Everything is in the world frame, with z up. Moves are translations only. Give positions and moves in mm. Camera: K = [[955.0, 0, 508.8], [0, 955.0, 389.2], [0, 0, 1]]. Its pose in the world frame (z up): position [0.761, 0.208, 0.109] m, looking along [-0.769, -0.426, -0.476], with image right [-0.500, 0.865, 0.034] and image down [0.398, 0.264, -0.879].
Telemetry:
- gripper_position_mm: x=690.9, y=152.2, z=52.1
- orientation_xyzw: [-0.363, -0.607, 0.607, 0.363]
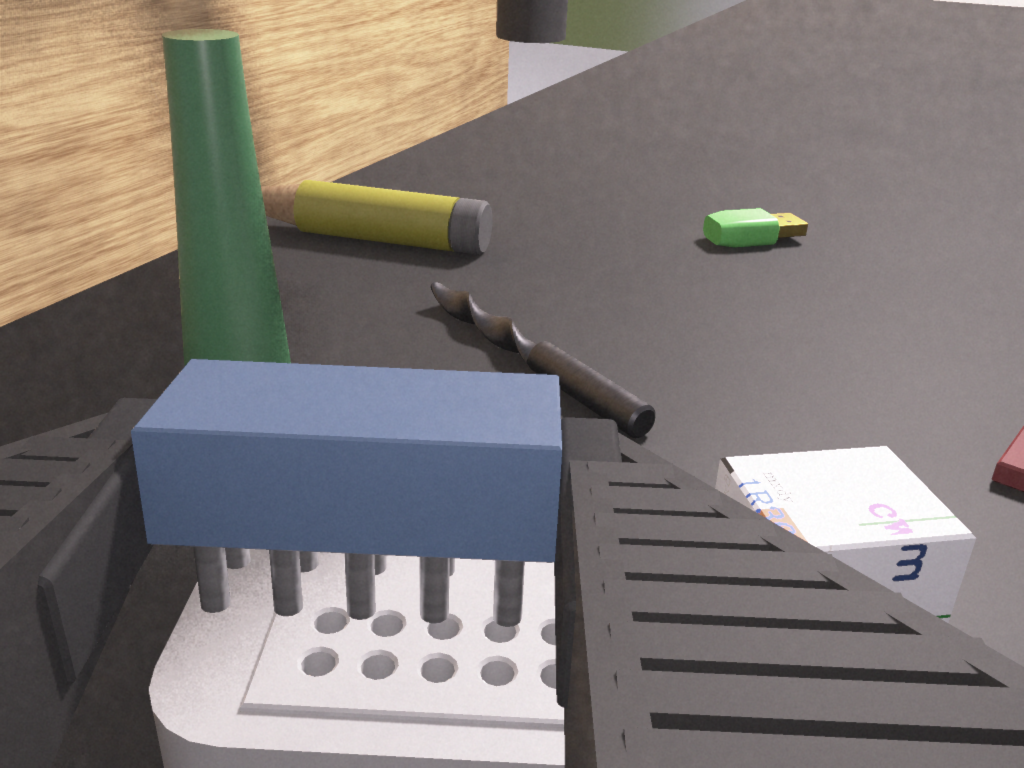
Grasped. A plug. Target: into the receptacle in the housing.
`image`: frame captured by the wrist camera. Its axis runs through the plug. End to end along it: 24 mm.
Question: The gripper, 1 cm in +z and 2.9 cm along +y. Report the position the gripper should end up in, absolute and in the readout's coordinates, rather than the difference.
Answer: x=690.9, y=181.2, z=62.1

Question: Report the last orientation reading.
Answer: [-0.363, -0.607, 0.607, 0.363]

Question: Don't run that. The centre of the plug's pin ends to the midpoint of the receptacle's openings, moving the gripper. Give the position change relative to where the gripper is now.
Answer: x=-15.8, y=-0.6, z=-21.7
